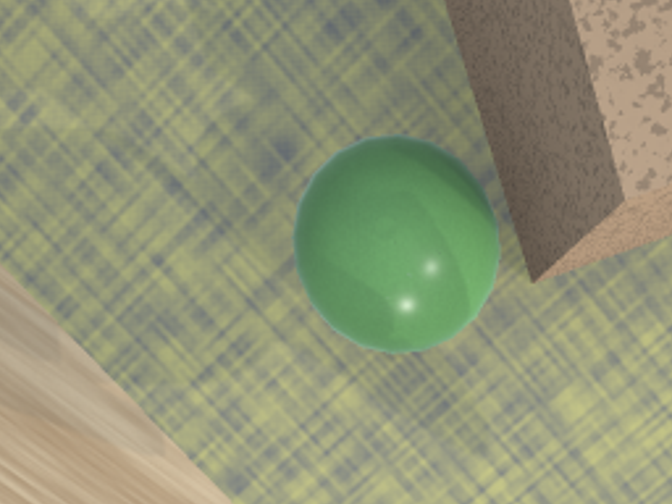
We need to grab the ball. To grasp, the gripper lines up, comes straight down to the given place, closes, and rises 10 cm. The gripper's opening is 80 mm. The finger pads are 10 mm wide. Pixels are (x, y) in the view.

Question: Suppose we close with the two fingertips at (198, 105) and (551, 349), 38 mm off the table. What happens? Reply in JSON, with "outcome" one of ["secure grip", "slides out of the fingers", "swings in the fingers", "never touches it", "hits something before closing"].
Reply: {"outcome": "slides out of the fingers"}
